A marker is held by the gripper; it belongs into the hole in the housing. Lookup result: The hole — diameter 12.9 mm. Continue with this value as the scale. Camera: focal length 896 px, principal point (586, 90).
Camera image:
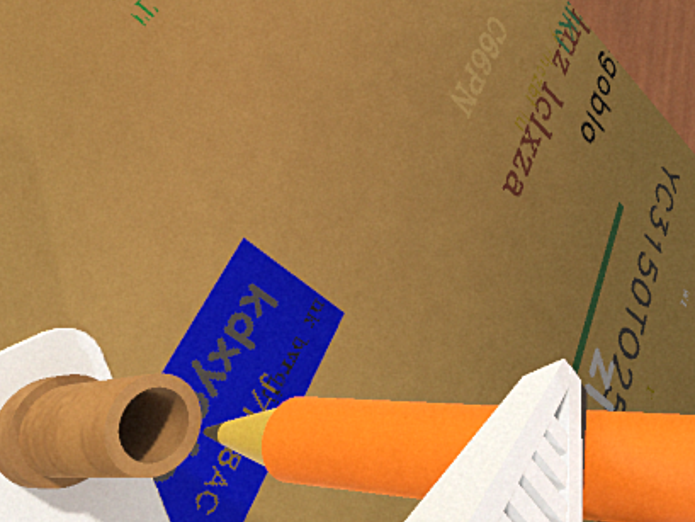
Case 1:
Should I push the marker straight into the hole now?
Not yet. Swing the marker's back end 5 degrees up in the image and 5 degrees towards the camera, pivoting on its leading end. Move the marker 1.6 mm up in the image and 3.4 mm away from the camera. Then slide it straight in.
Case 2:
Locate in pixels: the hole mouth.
(154, 424)
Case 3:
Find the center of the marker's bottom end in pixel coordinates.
(206, 431)
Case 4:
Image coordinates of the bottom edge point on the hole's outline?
(150, 463)
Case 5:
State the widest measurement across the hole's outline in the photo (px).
79
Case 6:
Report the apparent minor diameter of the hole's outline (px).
66
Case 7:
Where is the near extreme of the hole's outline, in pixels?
(118, 426)
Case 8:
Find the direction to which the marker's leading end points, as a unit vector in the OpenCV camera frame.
[-0.84, 0.15, 0.53]
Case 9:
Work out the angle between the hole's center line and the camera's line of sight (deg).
27
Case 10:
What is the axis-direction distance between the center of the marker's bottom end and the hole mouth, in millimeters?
23.6
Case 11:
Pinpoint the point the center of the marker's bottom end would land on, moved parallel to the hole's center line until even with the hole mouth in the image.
(134, 435)
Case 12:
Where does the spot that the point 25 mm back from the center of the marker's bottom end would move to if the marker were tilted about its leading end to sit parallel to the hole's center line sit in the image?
(299, 426)
